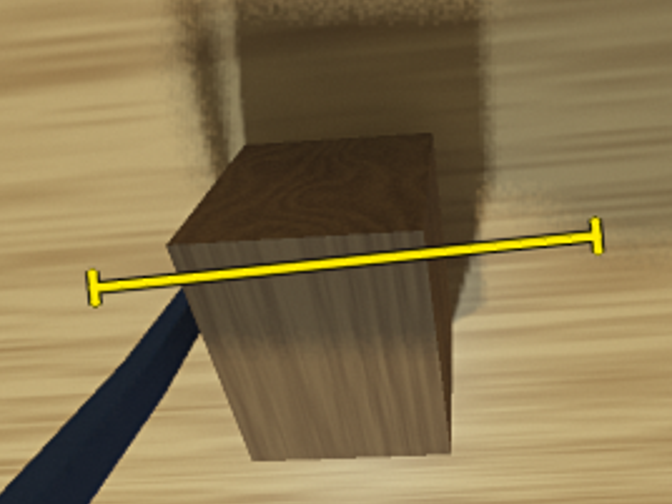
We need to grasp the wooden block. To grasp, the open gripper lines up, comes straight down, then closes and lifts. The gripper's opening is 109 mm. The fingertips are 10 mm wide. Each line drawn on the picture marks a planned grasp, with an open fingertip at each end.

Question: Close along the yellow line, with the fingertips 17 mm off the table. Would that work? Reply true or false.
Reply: true
